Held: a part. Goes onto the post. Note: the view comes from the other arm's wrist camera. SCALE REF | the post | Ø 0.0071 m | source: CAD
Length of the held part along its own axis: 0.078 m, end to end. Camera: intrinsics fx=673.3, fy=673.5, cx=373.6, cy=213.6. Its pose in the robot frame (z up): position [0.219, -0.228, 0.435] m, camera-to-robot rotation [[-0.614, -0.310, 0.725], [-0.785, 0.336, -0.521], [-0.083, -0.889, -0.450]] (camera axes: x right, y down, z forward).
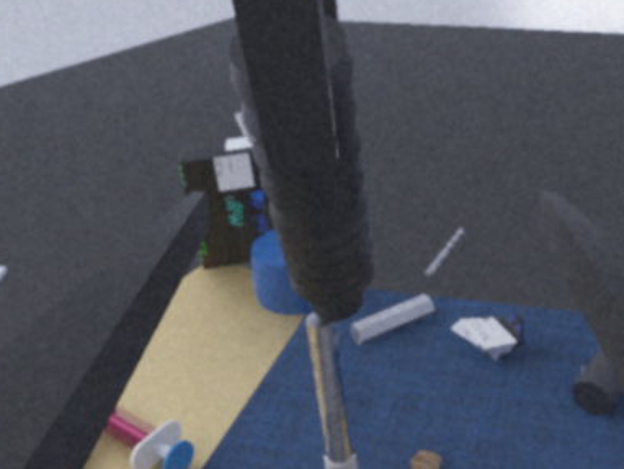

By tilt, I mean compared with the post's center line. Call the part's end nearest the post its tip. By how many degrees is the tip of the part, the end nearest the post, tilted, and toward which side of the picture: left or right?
2° to the right
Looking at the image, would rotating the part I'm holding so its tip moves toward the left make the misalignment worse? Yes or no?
No
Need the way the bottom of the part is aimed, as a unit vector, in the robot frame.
[0.35, -0.25, -0.91]
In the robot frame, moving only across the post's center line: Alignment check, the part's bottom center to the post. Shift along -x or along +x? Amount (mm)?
0.9 mm -x
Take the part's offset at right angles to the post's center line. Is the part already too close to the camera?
No
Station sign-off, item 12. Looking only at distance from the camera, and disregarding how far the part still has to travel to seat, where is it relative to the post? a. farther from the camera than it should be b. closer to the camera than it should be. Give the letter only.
a
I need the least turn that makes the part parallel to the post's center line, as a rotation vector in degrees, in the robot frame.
[15, 20, 0]
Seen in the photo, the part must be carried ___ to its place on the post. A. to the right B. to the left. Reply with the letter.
B
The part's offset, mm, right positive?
4.7 mm
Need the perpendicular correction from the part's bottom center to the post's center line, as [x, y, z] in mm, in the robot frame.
[-0.9, 6.0, 0.0]
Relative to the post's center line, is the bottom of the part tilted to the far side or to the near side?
Far side
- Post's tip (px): (320, 319)
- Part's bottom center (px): (336, 297)
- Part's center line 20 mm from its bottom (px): (328, 252)
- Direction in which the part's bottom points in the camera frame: [0.06, 0.62, 0.79]
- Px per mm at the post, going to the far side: 2.4
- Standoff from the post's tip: 2.9 mm
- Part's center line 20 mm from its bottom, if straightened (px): (327, 227)
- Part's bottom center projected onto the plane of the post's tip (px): (338, 307)
